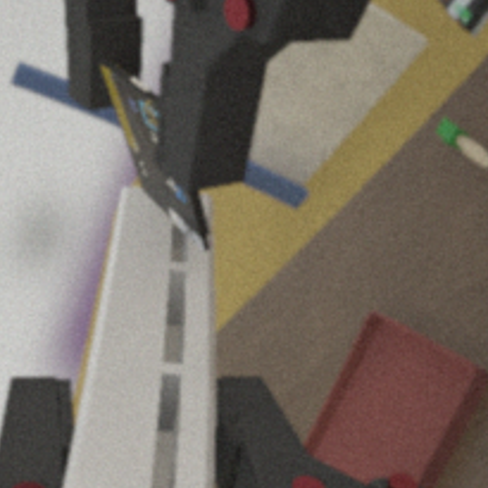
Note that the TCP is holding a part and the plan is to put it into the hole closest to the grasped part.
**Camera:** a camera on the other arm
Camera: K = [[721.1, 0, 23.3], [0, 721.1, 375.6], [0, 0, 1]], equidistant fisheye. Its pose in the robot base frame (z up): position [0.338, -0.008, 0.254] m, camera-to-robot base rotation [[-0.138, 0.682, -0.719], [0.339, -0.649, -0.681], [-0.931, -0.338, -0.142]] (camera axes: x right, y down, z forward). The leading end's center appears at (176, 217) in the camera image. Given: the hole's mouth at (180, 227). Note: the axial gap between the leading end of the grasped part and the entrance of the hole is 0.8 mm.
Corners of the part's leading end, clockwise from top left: (142, 191), (151, 186), (213, 247), (204, 253)
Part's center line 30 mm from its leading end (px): (137, 93)
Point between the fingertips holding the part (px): (147, 132)
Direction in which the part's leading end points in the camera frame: [0.36, 0.56, 0.75]
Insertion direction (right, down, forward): [0.03, 0.73, 0.68]
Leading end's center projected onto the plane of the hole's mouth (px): (176, 221)
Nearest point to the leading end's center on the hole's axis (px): (180, 223)
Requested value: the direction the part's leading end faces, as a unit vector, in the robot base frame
[-0.20, -0.75, -0.63]
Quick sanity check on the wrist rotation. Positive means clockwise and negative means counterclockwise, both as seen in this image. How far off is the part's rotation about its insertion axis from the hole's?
-32°
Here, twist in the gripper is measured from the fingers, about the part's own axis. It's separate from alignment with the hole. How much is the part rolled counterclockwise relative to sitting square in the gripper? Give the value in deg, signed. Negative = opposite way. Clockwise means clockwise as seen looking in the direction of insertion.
0
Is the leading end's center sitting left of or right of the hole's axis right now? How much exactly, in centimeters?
Left, 0.09 cm
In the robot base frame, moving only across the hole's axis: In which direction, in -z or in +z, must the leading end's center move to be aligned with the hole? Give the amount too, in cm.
-z, 0.07 cm
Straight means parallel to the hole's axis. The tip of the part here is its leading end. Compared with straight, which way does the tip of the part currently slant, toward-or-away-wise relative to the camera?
Away from the camera
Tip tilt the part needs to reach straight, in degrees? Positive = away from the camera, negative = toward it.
-14°
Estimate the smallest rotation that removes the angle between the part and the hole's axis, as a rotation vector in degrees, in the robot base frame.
[-18, -4, 11]
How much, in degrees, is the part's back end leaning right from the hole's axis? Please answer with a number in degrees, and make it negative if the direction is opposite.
-16
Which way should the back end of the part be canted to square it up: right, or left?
It should be canted right.
